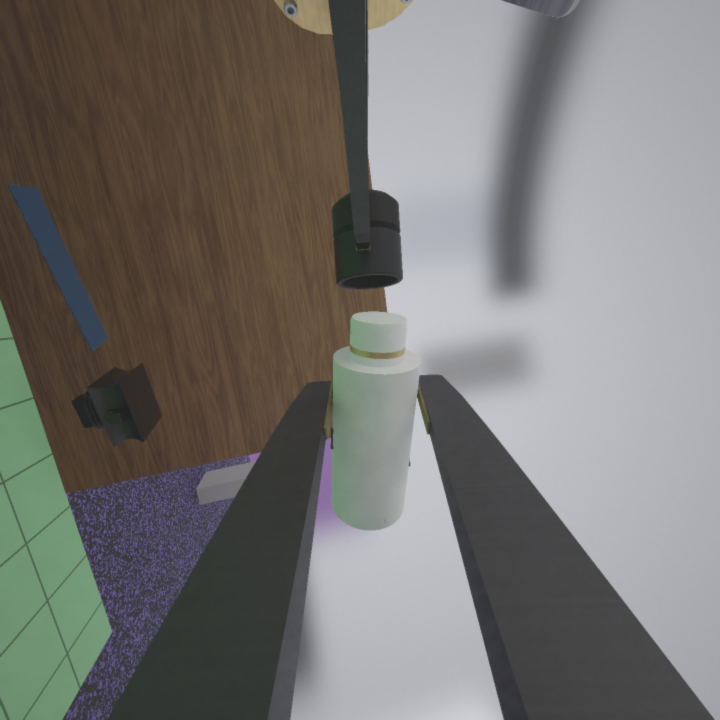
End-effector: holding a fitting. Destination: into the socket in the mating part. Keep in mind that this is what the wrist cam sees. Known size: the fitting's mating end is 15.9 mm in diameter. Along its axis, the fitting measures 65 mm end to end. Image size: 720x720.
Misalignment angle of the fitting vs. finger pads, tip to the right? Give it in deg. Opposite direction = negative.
6
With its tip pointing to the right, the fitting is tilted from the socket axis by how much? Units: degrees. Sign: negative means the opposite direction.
7
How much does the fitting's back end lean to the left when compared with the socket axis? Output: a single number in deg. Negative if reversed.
7
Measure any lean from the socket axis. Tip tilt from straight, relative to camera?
20° toward the camera.
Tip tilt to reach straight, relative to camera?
20° away from the camera.
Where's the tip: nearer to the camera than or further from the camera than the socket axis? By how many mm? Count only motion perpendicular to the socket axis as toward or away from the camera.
nearer, 9.8 mm
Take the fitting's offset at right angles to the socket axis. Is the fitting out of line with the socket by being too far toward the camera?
Yes
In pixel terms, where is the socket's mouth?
[369, 282]
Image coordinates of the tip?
[379, 317]
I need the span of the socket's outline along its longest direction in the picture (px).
55 px
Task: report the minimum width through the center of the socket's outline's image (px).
13 px
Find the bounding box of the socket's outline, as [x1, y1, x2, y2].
[342, 275, 397, 288]
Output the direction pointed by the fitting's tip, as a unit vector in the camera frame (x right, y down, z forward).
[0.04, -0.93, -0.36]
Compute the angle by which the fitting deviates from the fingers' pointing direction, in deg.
83°
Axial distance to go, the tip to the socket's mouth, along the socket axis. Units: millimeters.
12.1 mm
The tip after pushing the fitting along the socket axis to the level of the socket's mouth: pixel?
[376, 273]
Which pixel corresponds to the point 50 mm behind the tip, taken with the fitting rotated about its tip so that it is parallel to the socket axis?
[390, 494]
